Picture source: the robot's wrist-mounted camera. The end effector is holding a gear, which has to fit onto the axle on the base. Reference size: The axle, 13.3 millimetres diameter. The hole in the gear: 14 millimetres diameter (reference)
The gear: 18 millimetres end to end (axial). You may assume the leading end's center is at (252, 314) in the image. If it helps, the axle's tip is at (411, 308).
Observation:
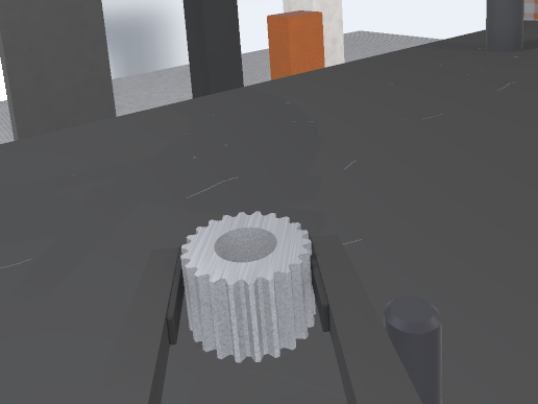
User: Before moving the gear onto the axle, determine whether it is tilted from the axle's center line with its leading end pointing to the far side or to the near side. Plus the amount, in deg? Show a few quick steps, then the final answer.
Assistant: If it were straight, the gear would be seen about 54° from end-on
It's seen about 52° from end-on
Its upper end leans 54 - 52 = 2° to the near side, so its leading end points to the far side
=> far side, 2°

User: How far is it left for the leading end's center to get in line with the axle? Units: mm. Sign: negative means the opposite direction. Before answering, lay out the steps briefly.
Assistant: Leading end at (252, 314), axle at (411, 308)
Gap along the axis ≈ 5.7 mm
Pushed straight on, it lands at (254, 336)
Its miss has a component of 159.2 px left
Scale that way ≈ 4.31 px/mm
Offset = 159.2 / 4.31 = 36.9 mm
=> -36.9

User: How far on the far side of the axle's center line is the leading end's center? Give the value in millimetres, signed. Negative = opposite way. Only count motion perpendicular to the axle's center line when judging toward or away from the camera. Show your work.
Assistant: Leading end at (252, 314), axle at (411, 308)
Gap along the axis ≈ 5.7 mm
Pushed straight on, it lands at (254, 336)
Its miss has a component of 30.2 px to the near side
Scale that way ≈ 2.89 px/mm
Offset = 30.2 / 2.89 = 10.4 mm
=> -10.4

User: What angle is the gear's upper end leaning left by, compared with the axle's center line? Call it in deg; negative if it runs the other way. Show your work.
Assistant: Leading end at (252, 314)
10 mm back along its center line: (248, 275)
If it were straight, that would be at (249, 274)
The difference has a component of 0.3 px left
At about 4.42 px/mm, that's 0.3 / 4.42 = 0.1 mm
Its upper end leans asin(0.1 / 10) = 1° that way, so its leading end points right
=> 1
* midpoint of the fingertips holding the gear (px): (245, 250)
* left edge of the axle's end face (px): (390, 308)
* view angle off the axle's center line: 54°
